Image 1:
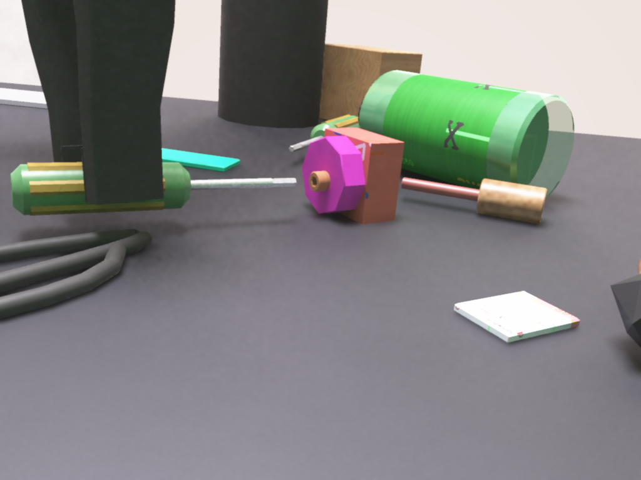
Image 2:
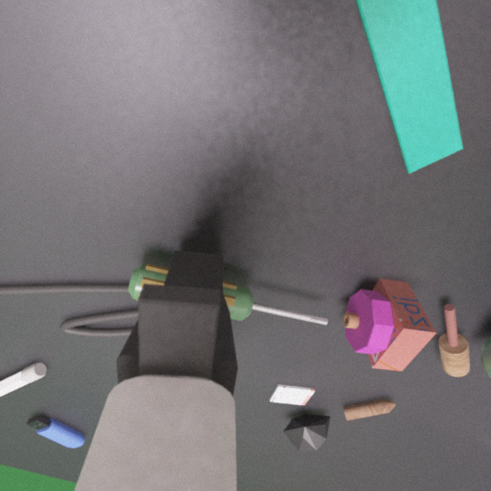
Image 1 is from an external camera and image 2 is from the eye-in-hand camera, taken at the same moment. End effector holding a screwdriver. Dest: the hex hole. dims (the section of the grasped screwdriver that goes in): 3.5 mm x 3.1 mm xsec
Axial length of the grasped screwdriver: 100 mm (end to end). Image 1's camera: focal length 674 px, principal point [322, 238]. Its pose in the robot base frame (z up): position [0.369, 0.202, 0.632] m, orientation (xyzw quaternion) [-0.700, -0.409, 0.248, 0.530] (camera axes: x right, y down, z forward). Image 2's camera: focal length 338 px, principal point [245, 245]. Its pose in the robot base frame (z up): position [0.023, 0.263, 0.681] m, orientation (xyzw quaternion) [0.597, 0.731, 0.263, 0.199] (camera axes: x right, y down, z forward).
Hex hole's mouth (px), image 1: [313, 181]
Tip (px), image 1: [295, 182]
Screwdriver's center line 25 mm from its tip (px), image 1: [233, 183]
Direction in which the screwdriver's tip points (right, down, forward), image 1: [0.90, -0.06, 0.44]
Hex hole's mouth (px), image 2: [346, 319]
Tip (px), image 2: [326, 321]
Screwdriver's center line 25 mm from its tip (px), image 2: [282, 312]
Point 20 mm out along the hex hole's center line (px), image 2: [309, 315]
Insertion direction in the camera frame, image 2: [0.98, 0.15, 0.15]
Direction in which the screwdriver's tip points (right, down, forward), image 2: [0.94, 0.24, 0.22]
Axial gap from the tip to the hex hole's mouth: 10.2 mm
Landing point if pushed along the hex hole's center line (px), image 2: [344, 323]
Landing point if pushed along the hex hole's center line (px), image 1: [317, 180]
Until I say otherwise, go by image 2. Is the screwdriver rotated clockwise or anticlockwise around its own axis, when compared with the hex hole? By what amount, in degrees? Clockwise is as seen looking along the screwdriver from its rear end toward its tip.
Unclear from this view: somewhere between 1° clockwise and 34° anticlockwise. A closer look or another angle would help.
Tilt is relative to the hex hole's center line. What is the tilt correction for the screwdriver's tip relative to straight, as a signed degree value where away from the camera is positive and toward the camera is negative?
-5°
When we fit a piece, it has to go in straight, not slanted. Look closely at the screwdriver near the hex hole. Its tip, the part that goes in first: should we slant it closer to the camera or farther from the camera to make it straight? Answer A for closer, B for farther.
A
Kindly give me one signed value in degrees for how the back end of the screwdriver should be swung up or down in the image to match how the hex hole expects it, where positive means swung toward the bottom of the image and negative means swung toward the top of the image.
+5°
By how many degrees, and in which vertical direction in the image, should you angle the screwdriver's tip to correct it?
5° up
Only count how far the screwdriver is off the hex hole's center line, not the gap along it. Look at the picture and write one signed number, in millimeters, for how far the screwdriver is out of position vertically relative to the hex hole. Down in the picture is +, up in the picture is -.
+2.2 mm
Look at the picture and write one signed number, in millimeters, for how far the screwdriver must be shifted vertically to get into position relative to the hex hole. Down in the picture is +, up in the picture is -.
-2.2 mm
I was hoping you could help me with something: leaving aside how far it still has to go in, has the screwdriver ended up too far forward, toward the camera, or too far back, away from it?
back
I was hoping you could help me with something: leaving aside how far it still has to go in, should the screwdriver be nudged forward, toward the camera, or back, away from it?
forward
